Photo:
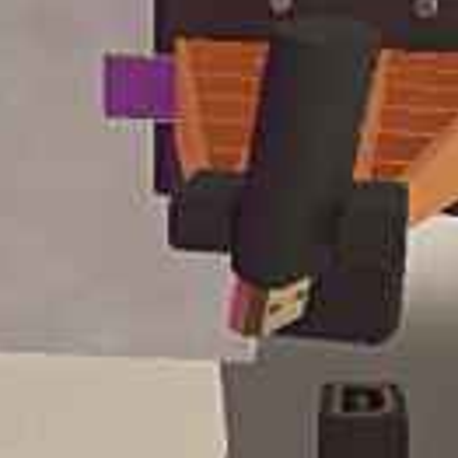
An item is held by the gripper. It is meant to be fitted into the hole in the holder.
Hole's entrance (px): (362, 398)
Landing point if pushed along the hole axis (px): (270, 364)

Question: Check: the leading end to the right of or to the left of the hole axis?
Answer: Left

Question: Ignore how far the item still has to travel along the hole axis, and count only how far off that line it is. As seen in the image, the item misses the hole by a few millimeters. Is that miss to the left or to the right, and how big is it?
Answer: To the left, 12.4 mm
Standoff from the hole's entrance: 6.5 mm

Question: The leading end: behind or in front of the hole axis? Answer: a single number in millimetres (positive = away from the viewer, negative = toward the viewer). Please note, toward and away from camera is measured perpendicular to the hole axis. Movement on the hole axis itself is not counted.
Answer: 22.5

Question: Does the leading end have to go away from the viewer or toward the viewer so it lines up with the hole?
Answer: Toward
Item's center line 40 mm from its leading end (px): (324, 46)
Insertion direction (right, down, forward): [0.02, 0.98, 0.20]
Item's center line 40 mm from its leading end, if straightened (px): (265, 32)
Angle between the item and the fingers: 98.8°
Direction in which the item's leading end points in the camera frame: [-0.16, 0.81, 0.56]
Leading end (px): (269, 320)

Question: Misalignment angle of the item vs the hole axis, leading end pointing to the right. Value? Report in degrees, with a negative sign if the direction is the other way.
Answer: -11.3

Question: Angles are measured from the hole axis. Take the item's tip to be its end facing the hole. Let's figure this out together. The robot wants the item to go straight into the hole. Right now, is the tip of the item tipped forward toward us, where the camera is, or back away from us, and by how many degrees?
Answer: Back away from us, 22.2 degrees.

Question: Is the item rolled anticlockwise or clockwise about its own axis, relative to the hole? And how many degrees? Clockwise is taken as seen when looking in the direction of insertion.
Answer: Clockwise, 32.0°

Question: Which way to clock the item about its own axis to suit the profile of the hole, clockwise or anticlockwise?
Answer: Anticlockwise
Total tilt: 24.8°
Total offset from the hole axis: 25.7 mm
